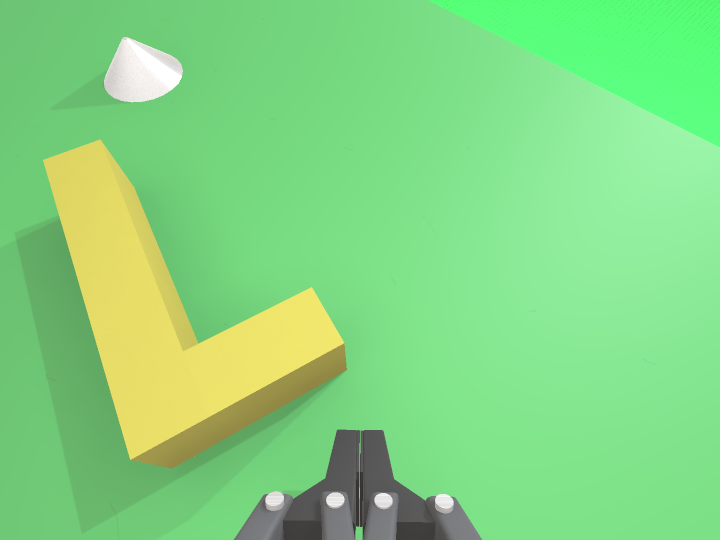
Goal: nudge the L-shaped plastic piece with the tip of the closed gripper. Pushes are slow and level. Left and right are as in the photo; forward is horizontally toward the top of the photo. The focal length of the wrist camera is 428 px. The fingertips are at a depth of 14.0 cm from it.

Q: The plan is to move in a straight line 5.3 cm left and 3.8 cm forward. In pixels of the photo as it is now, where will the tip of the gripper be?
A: [217, 343]

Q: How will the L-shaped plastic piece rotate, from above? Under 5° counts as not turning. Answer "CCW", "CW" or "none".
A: none

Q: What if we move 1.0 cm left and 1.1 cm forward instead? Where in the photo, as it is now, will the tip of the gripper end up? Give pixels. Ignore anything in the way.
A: [331, 420]

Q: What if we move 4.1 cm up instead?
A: [360, 438]
